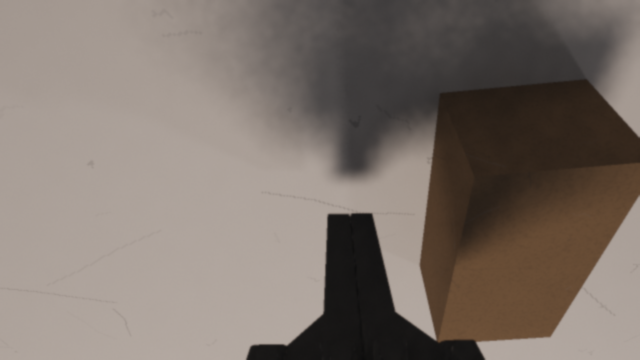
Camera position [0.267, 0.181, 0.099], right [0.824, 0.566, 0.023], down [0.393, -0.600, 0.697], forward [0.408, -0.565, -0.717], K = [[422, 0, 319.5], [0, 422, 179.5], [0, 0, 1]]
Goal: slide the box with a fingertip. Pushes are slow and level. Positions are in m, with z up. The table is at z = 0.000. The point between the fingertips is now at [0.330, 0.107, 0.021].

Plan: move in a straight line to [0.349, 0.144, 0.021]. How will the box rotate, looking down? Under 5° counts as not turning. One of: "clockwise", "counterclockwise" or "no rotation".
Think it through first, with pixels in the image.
The push goes from [348, 232] to [493, 183].
In the image, it goes mostly right.
The center of mass is at [501, 229]. Projected to the push's height, it's at [507, 242].
The push's line passes above the center of mass.
Pushing right, above the center of mass, turns it clockwise.
Answer: clockwise

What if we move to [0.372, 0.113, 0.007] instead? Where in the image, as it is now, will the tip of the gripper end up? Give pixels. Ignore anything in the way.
[450, 231]

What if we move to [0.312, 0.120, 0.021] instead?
[323, 181]

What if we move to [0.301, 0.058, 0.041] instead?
[176, 337]

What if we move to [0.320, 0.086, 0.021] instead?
[282, 257]

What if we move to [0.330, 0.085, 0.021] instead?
[307, 268]
